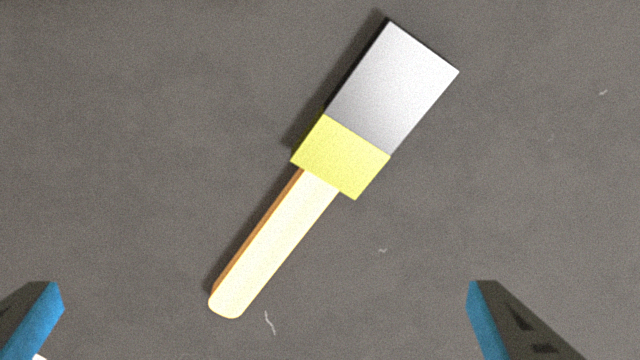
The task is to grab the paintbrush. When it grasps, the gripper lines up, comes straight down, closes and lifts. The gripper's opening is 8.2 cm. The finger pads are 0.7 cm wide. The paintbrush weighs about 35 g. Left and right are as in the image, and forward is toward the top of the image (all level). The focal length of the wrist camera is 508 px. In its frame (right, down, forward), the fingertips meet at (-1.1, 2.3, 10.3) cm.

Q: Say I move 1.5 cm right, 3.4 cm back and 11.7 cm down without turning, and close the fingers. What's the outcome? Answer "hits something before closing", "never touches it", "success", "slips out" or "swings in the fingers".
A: never touches it
